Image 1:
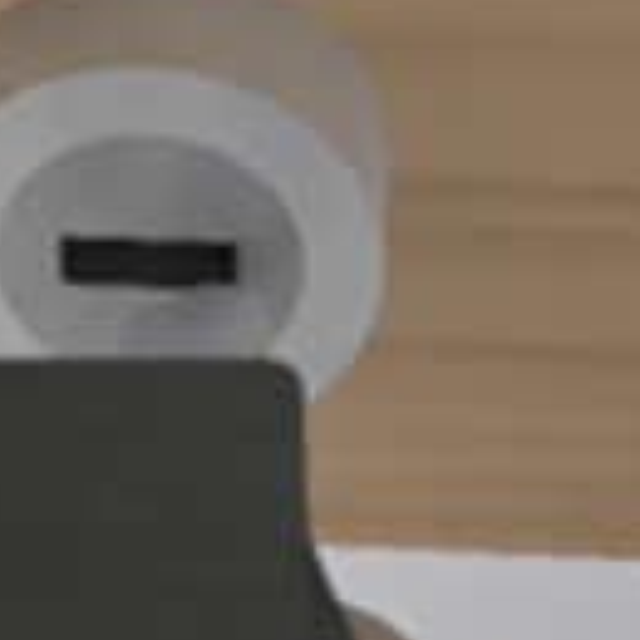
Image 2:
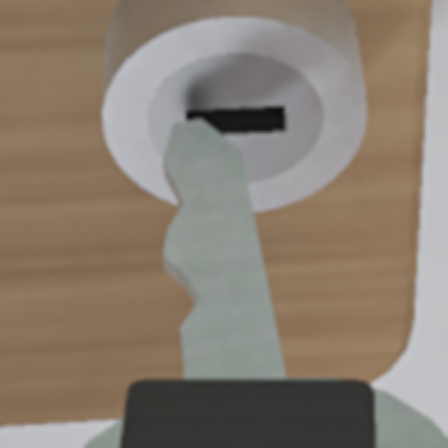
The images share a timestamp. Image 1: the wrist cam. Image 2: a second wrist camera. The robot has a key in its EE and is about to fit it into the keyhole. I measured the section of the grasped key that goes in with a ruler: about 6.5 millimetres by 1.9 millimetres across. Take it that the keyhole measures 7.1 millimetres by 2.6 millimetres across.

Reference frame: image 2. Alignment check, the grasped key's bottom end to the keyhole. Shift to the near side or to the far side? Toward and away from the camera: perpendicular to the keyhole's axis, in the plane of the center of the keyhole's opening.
far side
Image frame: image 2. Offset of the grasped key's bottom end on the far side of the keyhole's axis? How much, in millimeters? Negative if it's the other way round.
-0.8
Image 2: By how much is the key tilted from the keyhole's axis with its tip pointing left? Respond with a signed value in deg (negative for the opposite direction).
7.3
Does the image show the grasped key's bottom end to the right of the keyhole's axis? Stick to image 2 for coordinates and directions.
no
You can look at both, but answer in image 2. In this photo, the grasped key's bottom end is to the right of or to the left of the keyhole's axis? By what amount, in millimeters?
3.4 mm left
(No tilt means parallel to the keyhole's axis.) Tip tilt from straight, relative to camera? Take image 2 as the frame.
11.0° toward the camera.
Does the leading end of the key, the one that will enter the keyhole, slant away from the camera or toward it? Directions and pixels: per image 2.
toward
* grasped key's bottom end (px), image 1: (230, 308)
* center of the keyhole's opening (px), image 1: (148, 262)
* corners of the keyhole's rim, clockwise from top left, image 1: (59, 233), (237, 240), (237, 292), (60, 285)
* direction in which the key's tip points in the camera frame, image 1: [0.19, -0.31, 0.93]
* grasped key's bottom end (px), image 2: (187, 129)
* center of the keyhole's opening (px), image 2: (235, 120)
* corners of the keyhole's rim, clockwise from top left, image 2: (184, 109), (285, 104), (286, 131), (186, 136)
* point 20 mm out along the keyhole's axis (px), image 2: (245, 341)
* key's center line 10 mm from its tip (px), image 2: (209, 251)
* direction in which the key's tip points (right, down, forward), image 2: [-0.19, -0.79, 0.58]
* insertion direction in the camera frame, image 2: [-0.07, -0.67, 0.74]
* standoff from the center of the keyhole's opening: 1.6 mm
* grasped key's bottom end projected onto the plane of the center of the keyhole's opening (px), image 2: (187, 114)
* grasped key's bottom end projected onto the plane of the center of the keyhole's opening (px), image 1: (232, 283)
